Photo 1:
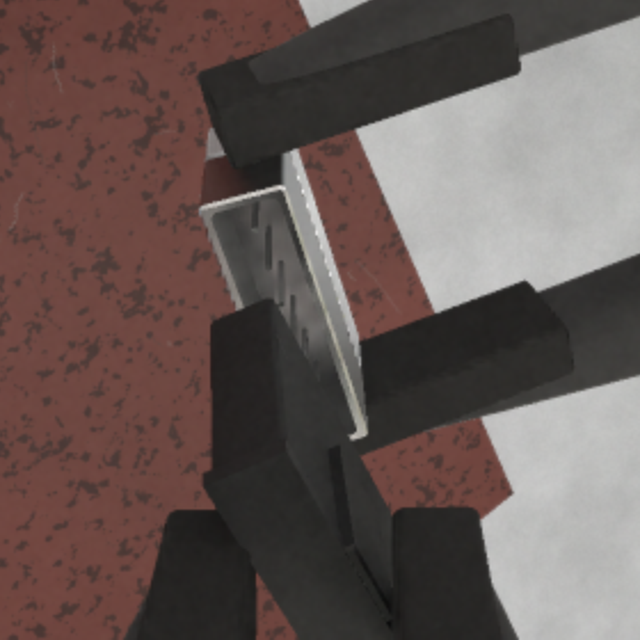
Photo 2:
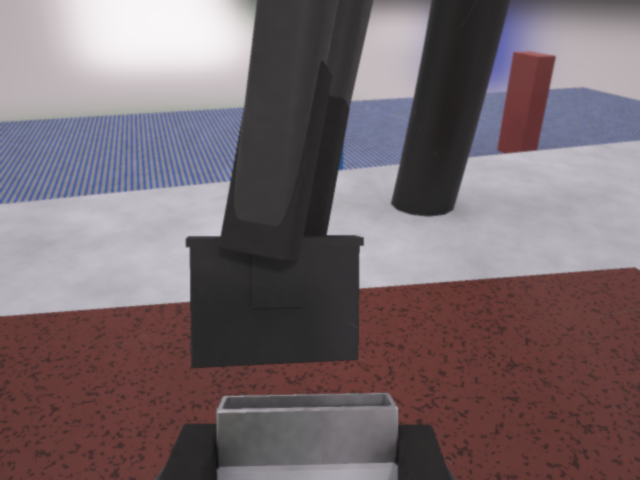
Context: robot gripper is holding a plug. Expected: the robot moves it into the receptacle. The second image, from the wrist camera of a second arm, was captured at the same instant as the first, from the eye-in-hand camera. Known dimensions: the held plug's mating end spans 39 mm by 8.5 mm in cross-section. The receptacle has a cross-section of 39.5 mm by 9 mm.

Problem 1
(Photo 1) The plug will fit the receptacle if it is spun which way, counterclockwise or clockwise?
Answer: clockwise
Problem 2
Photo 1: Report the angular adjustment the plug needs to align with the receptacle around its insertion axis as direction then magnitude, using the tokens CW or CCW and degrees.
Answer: CW 8
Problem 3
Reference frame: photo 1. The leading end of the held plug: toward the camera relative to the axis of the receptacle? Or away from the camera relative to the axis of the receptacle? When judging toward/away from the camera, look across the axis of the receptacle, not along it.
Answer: Away
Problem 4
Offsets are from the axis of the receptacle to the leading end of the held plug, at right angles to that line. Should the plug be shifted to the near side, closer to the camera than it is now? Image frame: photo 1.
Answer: Yes
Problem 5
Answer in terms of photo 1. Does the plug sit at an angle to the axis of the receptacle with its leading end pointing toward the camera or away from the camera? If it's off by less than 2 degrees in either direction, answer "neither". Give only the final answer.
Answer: neither
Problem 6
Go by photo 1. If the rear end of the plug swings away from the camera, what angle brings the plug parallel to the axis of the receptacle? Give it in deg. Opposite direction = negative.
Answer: 1
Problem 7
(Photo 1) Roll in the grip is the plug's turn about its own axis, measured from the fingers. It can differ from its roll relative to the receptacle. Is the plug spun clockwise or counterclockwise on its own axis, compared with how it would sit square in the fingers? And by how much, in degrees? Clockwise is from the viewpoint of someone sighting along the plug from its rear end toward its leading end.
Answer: Counterclockwise, 23 degrees
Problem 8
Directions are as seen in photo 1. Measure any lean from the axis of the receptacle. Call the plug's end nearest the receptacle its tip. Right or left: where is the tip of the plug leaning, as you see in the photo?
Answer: left
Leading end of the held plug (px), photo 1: (305, 423)
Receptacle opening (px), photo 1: (287, 329)
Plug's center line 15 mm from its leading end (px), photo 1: (315, 507)
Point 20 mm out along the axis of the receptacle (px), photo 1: (288, 431)
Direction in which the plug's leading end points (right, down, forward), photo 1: [-0.12, -0.39, 0.91]
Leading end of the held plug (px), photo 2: (275, 359)
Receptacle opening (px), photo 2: (307, 401)
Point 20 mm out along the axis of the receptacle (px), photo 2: (306, 318)
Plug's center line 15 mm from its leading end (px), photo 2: (275, 296)
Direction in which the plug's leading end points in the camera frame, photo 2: [-0.01, 1.00, 0.07]
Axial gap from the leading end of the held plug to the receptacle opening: 10.3 mm
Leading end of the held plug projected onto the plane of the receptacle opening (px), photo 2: (276, 402)
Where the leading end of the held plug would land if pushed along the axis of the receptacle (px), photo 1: (304, 372)
